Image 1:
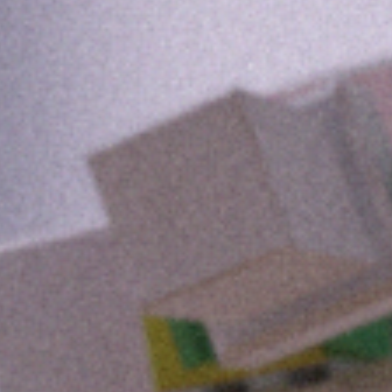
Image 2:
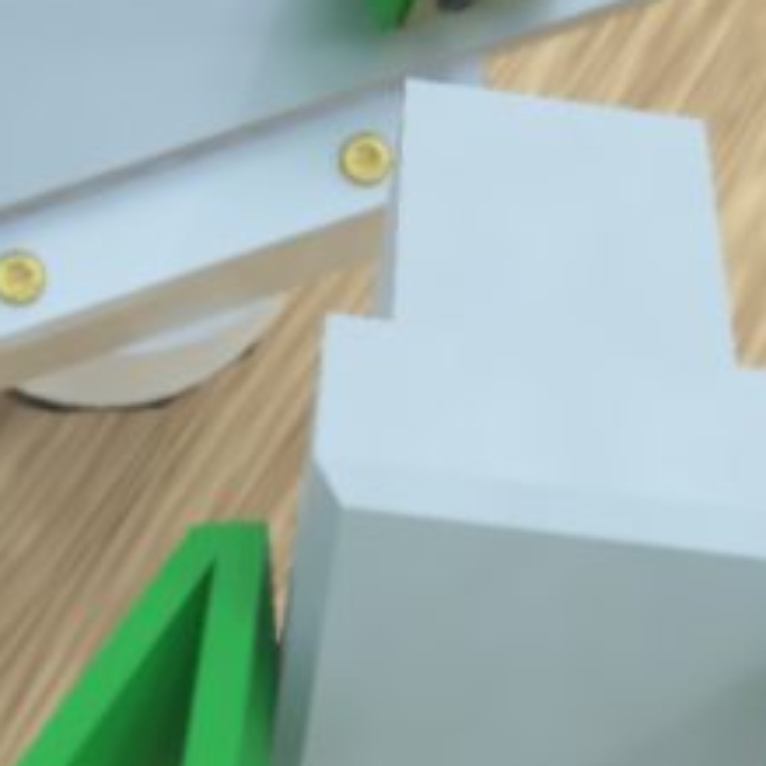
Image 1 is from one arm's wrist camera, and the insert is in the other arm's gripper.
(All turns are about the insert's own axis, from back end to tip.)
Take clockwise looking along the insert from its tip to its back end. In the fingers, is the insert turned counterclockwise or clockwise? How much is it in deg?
Counterclockwise, 10°
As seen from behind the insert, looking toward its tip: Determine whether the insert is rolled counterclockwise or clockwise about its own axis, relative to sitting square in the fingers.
Clockwise
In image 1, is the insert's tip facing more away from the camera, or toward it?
Toward
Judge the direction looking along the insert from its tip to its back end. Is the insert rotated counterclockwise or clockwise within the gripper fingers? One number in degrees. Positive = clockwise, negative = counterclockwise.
-10
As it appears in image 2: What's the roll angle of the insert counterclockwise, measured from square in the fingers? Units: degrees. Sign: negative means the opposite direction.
-10
